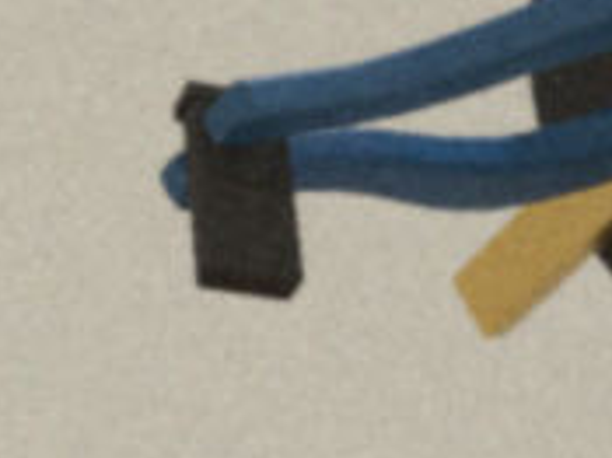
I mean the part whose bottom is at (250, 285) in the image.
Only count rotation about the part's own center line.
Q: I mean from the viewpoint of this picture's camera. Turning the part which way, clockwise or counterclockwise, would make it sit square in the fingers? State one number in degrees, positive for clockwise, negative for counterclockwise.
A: 7

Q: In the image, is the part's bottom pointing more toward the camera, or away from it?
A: Toward

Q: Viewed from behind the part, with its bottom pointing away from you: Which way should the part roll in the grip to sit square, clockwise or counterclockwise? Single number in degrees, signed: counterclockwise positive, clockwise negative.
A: 7
